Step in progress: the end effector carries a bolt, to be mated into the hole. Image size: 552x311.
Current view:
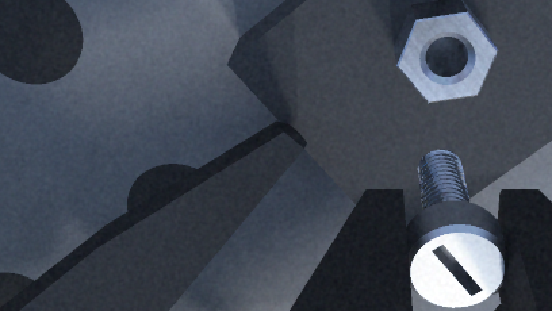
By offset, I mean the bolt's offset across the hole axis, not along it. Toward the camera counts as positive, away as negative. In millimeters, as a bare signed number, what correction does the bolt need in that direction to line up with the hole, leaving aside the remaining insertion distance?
8.6
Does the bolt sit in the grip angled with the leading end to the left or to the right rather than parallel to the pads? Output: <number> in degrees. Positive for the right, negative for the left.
-1
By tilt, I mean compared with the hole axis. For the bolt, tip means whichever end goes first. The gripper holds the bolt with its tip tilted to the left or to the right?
The tip is tilted to the right.
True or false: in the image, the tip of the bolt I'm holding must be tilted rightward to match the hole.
False
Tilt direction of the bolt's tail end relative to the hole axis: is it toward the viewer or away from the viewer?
away
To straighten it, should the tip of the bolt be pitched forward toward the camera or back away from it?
The tip should be pitched back away from the camera.
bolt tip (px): (439, 167)
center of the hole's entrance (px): (447, 58)
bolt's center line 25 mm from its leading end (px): (455, 259)
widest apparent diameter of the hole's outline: 43 px
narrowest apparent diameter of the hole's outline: 40 px
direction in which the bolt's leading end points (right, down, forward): [-0.01, -0.43, 0.90]
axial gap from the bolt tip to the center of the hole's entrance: 29.8 mm
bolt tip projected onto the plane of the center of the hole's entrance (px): (425, 105)
